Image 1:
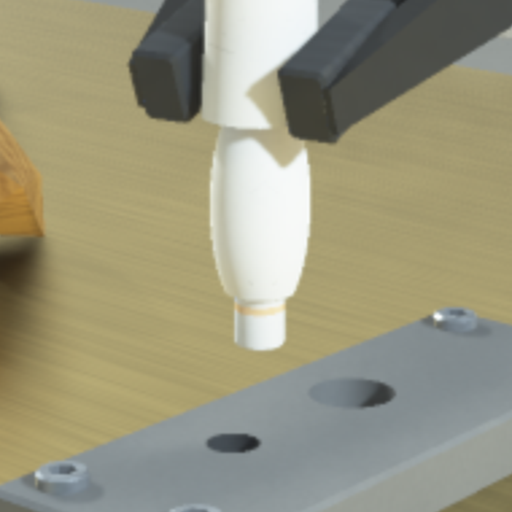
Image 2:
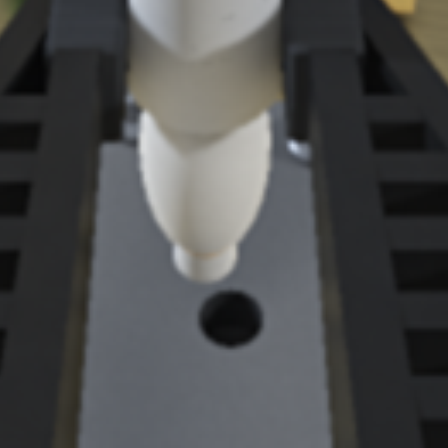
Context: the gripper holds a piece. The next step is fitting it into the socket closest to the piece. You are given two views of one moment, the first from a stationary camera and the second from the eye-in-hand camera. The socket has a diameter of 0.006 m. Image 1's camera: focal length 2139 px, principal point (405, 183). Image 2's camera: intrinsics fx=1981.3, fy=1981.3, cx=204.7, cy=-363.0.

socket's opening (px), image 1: (233, 443)
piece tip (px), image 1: (259, 342)
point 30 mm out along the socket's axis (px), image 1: (234, 173)
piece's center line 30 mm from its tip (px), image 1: (261, 66)
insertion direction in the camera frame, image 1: [-0.02, 0.97, 0.24]
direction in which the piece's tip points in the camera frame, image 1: [-0.02, 0.97, 0.24]
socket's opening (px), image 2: (231, 318)
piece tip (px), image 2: (205, 257)
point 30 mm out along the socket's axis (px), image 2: (234, 106)
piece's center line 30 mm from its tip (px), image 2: (205, 26)
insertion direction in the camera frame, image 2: [0.00, 0.79, 0.62]
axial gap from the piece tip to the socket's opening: 11 mm
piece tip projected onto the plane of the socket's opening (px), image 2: (205, 332)
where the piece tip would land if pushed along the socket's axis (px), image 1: (258, 443)

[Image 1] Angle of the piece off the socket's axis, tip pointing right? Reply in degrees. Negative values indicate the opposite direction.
0

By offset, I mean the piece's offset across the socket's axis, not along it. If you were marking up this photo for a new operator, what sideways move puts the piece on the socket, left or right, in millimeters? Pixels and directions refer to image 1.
Left, 3 mm

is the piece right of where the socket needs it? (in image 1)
yes
